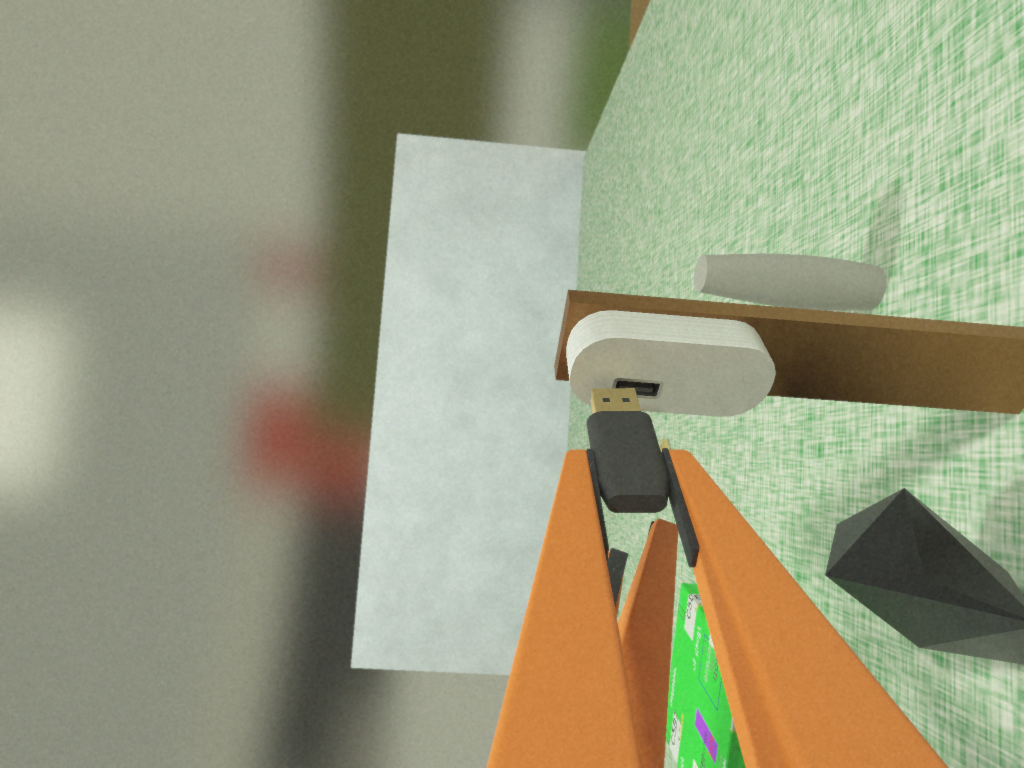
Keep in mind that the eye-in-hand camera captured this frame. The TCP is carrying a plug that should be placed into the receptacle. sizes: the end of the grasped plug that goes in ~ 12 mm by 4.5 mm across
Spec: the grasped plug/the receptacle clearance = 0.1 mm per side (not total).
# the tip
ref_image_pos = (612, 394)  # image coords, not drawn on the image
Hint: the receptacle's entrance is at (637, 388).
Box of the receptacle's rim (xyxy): [613, 380, 660, 396]
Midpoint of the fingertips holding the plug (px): (626, 457)
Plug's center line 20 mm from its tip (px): (622, 440)
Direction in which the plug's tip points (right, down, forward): [0.01, -0.57, 0.82]
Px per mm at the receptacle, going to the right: 3.6
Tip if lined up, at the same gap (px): (638, 396)
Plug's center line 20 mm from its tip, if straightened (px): (622, 444)
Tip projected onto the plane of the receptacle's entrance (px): (611, 386)
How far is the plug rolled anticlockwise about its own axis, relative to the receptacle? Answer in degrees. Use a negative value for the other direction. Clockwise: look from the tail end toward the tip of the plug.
6
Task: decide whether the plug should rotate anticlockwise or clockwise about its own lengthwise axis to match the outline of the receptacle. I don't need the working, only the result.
Clockwise
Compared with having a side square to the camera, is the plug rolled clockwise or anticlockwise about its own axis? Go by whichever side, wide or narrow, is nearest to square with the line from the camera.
Clockwise
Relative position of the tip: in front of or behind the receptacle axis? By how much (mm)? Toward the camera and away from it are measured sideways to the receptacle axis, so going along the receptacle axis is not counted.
2.6 mm in front
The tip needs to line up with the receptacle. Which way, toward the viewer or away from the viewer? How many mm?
2.6 mm away
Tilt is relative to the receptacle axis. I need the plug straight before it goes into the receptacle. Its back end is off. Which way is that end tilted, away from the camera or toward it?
Toward the camera.
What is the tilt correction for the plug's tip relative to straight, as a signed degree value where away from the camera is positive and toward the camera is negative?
-4°
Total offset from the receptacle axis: 7.4 mm
